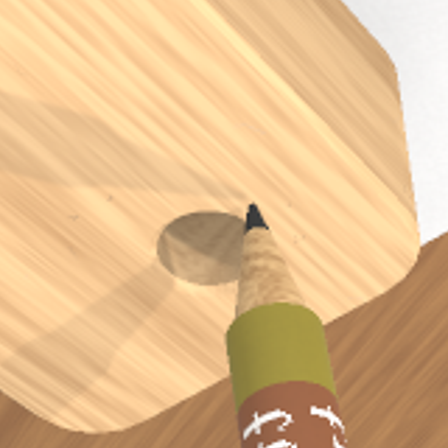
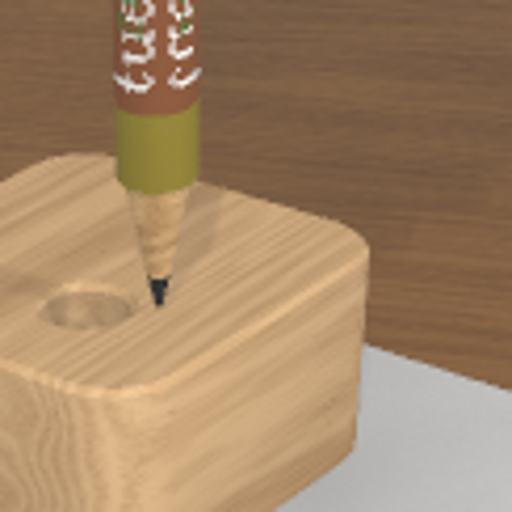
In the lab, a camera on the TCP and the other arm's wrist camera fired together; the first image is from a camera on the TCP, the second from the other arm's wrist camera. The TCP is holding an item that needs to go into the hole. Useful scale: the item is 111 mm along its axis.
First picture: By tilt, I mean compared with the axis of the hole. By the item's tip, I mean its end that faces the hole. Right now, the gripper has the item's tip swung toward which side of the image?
Left
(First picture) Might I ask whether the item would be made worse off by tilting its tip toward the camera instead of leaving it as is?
Yes
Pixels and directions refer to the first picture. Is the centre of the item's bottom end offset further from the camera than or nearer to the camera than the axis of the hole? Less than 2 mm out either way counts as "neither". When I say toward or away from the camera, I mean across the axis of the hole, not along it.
nearer
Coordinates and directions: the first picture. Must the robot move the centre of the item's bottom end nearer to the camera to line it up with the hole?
no
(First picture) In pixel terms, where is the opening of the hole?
(209, 255)
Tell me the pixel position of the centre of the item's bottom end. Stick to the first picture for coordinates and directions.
(252, 206)
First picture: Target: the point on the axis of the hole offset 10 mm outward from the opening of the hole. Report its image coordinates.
(210, 325)
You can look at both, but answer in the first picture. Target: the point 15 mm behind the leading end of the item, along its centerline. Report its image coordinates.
(272, 320)
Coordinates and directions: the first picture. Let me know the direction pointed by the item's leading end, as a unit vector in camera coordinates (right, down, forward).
[-0.20, -0.78, 0.59]
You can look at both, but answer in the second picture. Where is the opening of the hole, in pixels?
(85, 305)
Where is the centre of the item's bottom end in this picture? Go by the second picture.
(158, 304)
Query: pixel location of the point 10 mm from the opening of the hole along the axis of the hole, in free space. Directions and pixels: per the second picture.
(85, 224)
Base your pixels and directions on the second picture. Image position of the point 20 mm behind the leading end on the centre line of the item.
(157, 146)
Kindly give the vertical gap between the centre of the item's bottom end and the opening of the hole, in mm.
1.1
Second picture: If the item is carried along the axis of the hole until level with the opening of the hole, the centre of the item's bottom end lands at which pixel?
(158, 313)
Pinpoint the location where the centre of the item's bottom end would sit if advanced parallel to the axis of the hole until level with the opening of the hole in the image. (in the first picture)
(252, 199)
